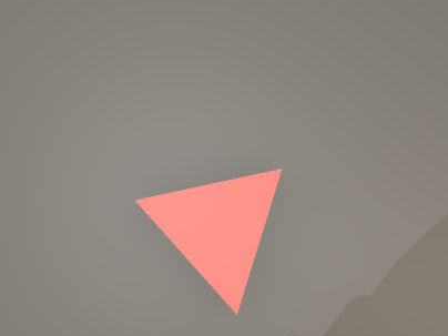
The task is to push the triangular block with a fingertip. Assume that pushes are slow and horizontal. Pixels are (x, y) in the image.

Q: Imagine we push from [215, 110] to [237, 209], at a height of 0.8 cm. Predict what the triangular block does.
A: It slides, and turns clockwise by about 30° (seen from above).

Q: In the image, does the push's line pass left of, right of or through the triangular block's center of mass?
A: Right of it

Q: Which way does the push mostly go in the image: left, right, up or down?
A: down
